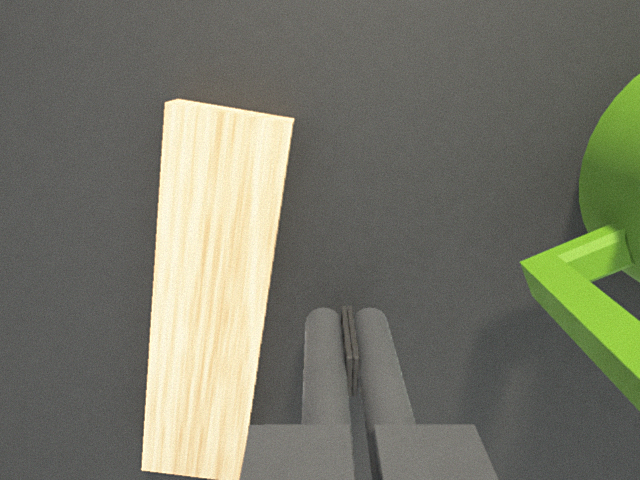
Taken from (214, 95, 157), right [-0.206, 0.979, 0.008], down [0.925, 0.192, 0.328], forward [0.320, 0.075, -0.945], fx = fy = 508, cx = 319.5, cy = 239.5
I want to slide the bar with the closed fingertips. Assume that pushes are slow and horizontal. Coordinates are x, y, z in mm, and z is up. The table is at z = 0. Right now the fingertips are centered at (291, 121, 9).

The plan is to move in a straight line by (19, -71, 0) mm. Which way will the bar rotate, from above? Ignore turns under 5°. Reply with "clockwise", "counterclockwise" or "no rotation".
clockwise

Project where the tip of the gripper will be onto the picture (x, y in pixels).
(124, 333)

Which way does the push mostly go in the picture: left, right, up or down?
left
